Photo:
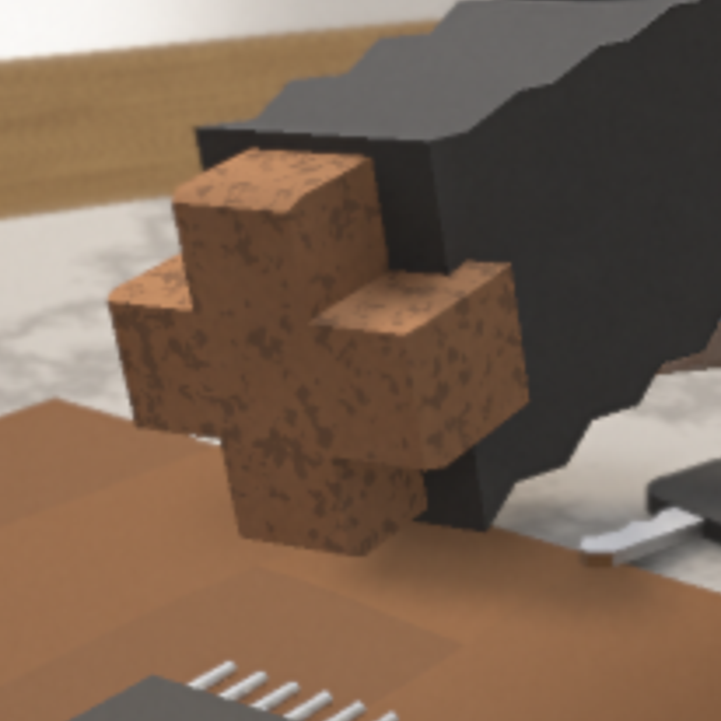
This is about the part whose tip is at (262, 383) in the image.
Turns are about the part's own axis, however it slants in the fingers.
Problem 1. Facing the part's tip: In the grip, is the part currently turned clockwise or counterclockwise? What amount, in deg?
19° clockwise

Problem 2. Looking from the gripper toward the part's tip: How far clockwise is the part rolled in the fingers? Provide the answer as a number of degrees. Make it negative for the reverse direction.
-19

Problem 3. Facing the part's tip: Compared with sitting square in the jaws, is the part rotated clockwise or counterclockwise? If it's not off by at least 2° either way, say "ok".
Clockwise

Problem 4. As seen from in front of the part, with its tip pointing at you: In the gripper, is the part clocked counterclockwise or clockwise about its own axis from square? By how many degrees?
19° clockwise
